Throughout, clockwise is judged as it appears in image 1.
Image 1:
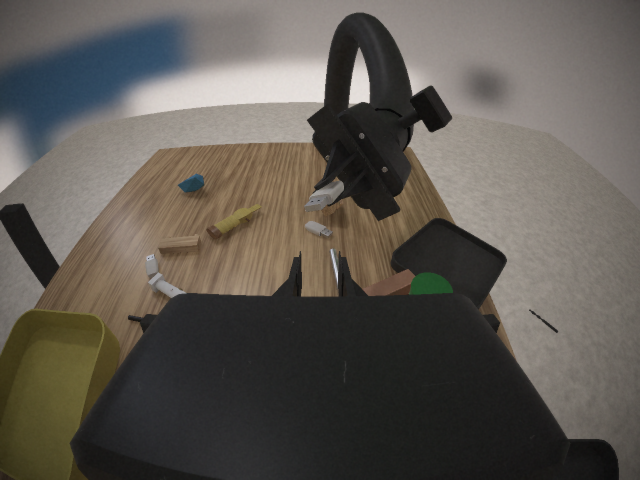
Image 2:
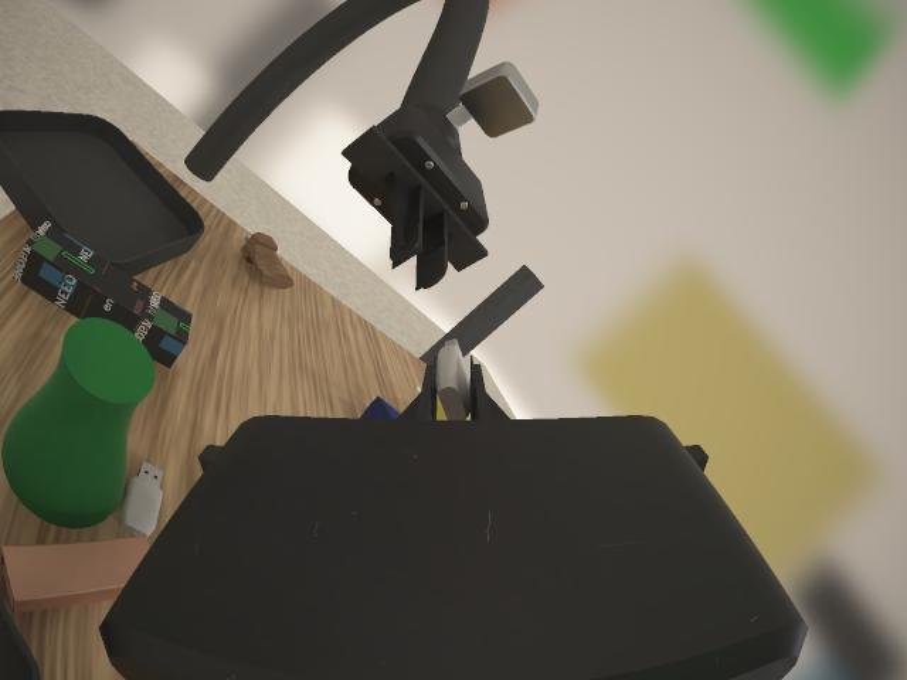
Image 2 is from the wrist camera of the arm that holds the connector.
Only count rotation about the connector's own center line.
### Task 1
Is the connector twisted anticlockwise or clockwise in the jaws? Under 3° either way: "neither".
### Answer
Clockwise
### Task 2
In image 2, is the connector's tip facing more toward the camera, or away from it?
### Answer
Away
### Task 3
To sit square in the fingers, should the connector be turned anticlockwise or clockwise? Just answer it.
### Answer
Anticlockwise
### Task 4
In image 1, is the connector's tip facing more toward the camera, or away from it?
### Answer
Toward
